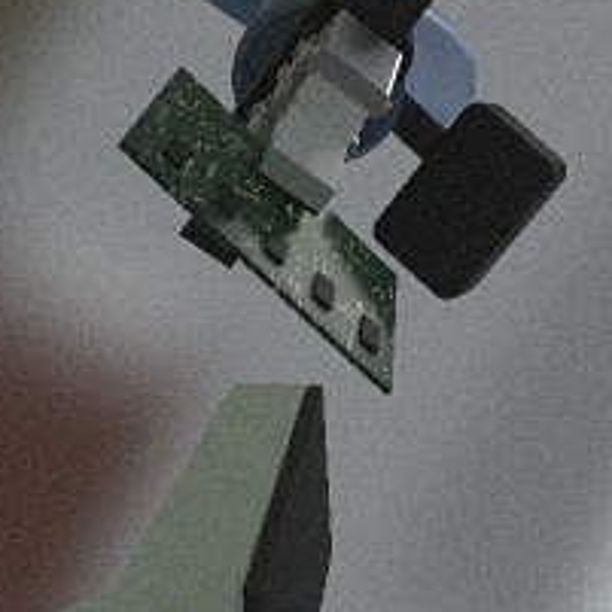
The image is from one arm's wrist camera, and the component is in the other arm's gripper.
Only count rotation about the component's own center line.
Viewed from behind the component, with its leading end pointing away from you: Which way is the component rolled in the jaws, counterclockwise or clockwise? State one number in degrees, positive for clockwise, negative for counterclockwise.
-9
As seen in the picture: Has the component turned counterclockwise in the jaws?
no
